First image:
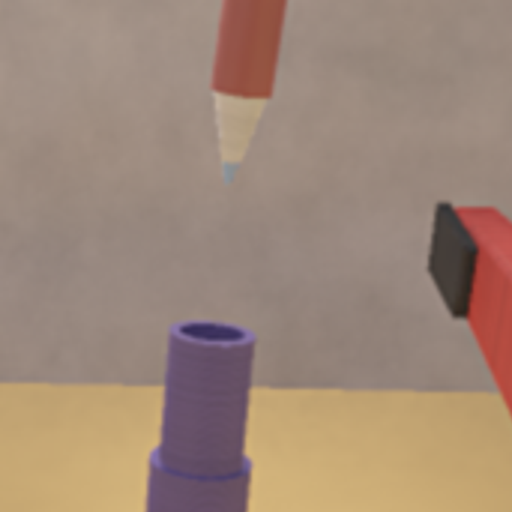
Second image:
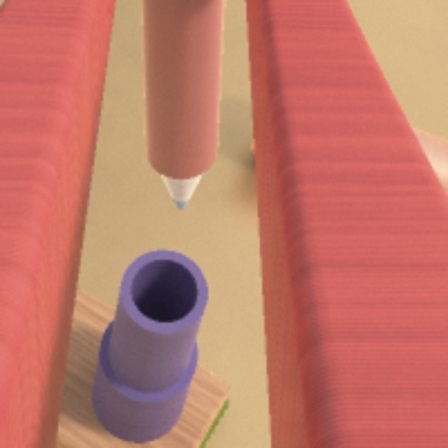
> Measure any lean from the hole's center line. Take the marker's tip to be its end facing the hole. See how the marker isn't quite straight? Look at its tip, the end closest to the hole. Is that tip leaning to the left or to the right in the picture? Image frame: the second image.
Right

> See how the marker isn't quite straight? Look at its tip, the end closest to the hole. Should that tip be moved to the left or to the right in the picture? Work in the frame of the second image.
Left

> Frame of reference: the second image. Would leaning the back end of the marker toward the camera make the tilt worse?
Yes

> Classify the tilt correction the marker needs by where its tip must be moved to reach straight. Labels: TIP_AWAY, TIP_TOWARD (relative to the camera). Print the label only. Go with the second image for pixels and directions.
TIP_TOWARD

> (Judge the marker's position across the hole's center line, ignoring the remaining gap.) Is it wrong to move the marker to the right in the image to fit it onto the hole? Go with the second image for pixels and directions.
No

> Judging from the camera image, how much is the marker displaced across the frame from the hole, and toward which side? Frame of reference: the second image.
0.8 mm toward the left

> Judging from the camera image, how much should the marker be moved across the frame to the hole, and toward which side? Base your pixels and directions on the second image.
0.8 mm toward the right
